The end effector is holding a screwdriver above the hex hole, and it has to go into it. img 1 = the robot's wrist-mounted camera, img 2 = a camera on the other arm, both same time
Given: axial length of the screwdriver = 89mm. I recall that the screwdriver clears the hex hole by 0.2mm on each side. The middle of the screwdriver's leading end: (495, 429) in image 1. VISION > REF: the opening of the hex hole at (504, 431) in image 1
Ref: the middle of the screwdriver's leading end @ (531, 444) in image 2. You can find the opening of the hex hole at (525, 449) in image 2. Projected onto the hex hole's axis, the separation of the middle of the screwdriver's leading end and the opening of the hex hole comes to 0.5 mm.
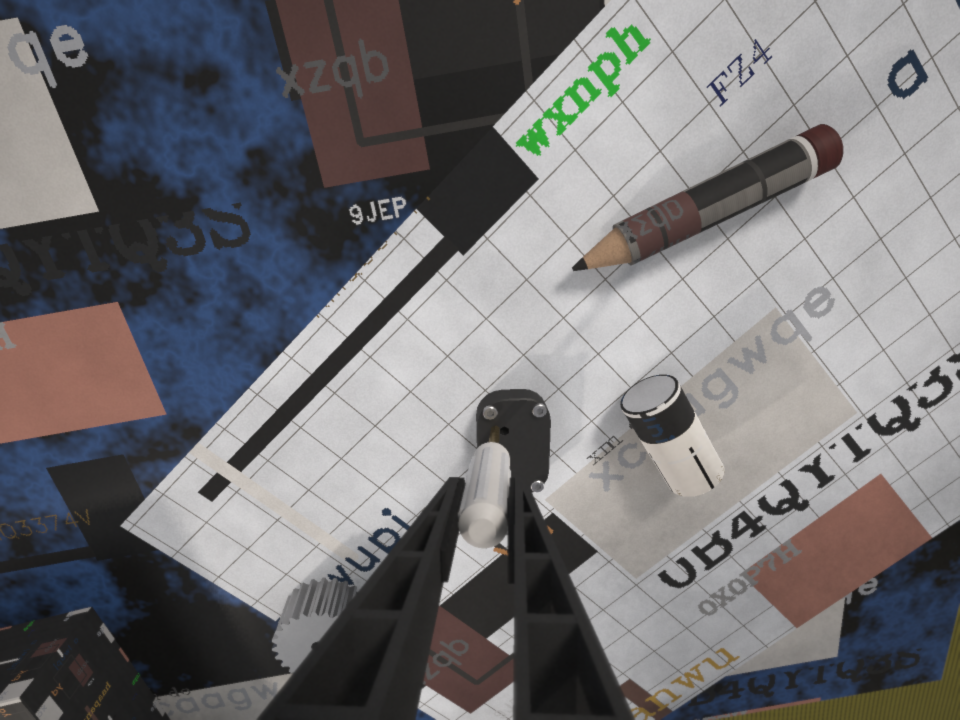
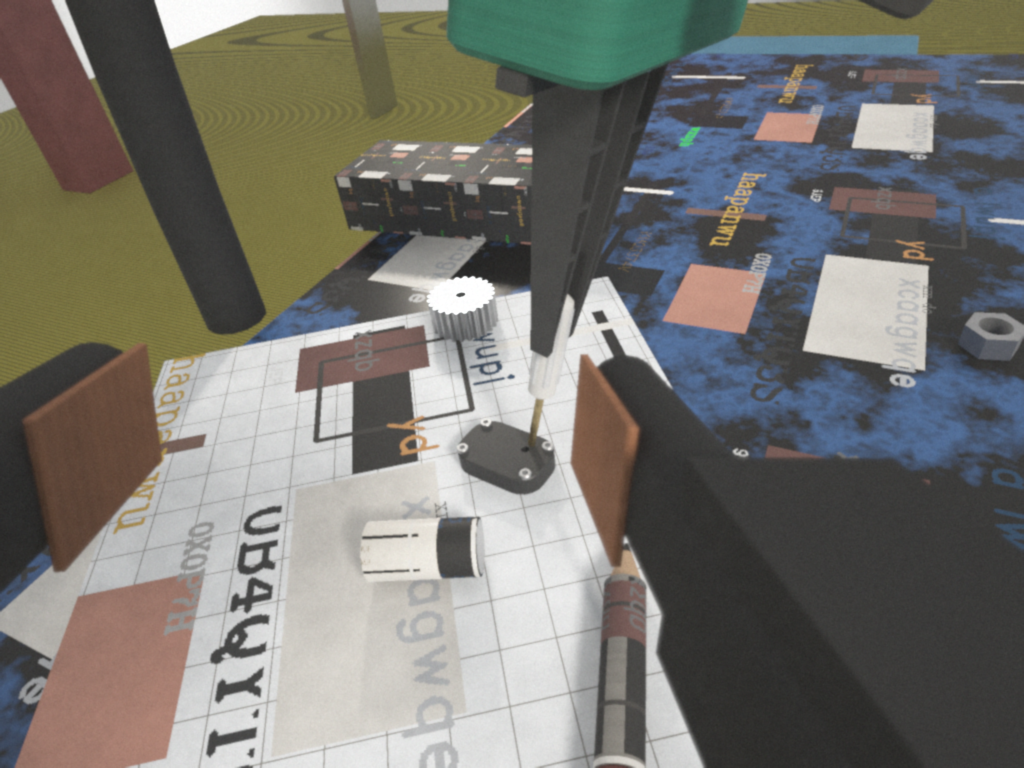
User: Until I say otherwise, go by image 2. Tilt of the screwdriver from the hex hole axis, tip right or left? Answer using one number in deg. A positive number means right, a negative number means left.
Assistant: -13
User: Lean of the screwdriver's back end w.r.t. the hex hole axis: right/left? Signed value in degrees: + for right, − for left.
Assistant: 13
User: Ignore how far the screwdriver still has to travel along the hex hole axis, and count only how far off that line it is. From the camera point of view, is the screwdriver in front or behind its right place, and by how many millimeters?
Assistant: Behind, 2 mm
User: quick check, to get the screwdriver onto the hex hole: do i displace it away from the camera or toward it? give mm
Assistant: toward the camera, 2 mm
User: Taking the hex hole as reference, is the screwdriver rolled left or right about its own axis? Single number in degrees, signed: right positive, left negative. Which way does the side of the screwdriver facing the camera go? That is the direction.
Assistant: 0
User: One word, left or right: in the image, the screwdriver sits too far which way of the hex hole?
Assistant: right
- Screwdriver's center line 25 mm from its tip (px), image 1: (492, 449)
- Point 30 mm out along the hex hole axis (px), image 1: (512, 468)
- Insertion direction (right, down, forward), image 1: [-0.06, -0.36, 0.93]
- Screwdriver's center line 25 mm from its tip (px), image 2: (538, 407)
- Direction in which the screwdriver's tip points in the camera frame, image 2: [-0.12, 0.76, 0.63]
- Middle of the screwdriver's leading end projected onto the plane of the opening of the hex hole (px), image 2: (531, 445)
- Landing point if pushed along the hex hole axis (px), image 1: (495, 429)
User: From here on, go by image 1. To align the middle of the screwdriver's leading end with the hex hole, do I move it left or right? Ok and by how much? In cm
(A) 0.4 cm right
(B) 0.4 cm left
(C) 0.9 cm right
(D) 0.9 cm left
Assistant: A
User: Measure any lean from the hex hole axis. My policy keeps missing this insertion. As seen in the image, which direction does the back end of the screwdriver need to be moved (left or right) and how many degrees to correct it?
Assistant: Right, 5 degrees
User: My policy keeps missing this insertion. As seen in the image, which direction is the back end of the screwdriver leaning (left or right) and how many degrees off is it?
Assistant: Left, 5 degrees
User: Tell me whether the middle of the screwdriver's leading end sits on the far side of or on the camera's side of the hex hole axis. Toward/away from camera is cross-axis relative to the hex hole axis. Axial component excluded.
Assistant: Camera's side
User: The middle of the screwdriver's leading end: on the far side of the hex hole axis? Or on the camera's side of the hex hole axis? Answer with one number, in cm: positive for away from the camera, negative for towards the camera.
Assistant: -0.2
